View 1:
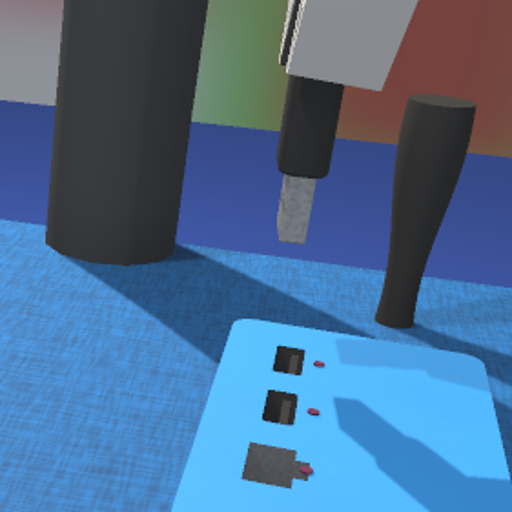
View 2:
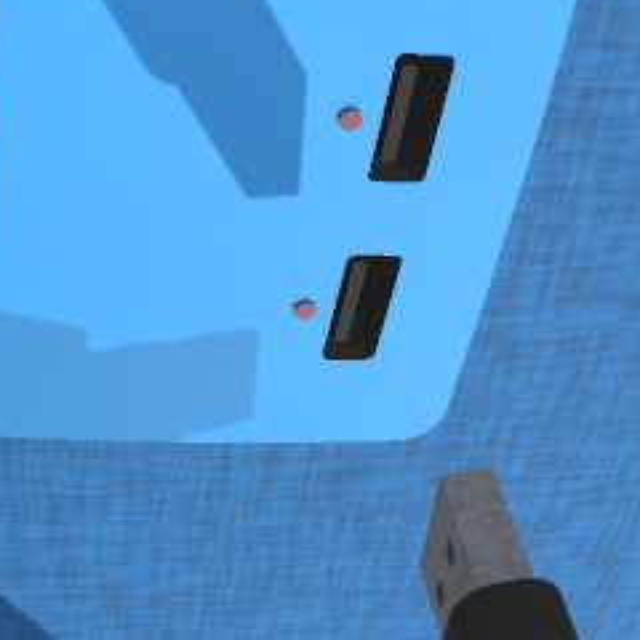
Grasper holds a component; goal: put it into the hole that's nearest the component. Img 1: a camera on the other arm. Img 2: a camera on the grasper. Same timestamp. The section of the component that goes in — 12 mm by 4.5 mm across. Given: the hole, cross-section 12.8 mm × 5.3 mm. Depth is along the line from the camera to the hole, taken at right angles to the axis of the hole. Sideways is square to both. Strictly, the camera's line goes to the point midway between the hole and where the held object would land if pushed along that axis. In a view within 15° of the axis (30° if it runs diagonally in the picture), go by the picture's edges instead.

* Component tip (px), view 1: (290, 233)
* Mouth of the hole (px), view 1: (289, 360)
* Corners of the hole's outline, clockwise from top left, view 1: (277, 345), (305, 349), (301, 376), (272, 371)
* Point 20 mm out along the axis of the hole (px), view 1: (307, 258)
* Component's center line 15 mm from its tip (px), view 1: (304, 151)
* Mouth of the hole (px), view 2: (361, 309)
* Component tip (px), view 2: (455, 517)
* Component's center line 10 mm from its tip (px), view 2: (487, 612)
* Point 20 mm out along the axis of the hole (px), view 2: (412, 465)
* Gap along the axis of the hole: 23.1 mm
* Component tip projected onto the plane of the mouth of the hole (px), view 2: (392, 334)
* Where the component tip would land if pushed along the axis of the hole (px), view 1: (270, 350)
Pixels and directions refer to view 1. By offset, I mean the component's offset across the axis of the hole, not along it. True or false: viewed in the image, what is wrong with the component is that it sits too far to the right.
False
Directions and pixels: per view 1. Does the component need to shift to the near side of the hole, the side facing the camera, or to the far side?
near
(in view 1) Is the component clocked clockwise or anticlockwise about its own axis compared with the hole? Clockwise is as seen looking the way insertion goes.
Anticlockwise
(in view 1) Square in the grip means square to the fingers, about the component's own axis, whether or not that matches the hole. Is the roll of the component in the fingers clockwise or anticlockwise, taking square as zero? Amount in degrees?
0 degrees
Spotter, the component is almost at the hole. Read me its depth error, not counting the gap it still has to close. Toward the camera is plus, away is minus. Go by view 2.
-4.6 mm
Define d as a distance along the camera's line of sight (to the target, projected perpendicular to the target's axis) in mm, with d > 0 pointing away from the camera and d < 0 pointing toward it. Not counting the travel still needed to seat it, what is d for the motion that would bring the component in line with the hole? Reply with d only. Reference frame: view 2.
-4.6
